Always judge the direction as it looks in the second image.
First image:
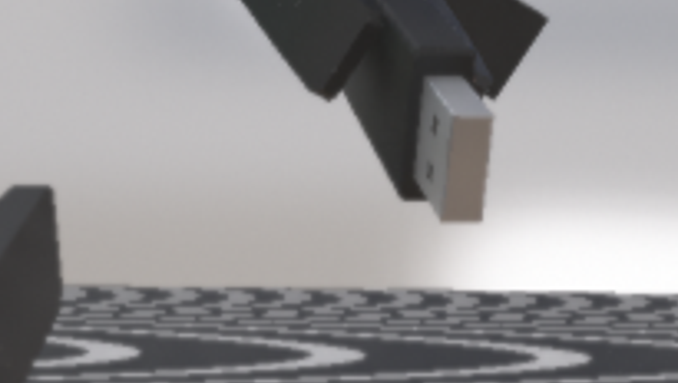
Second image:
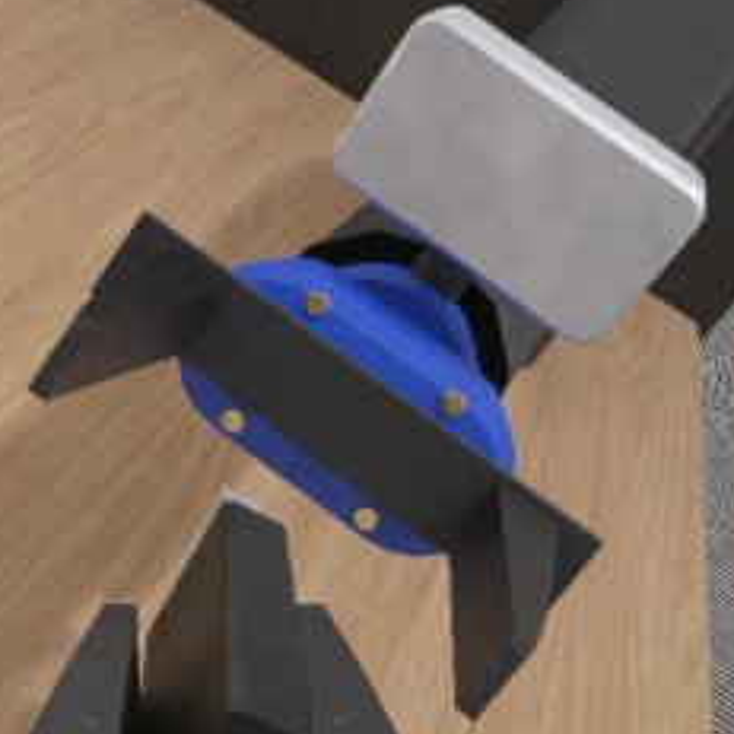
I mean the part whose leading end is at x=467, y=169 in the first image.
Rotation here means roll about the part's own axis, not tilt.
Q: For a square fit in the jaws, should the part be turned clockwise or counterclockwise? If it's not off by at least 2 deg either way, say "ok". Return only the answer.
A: counterclockwise
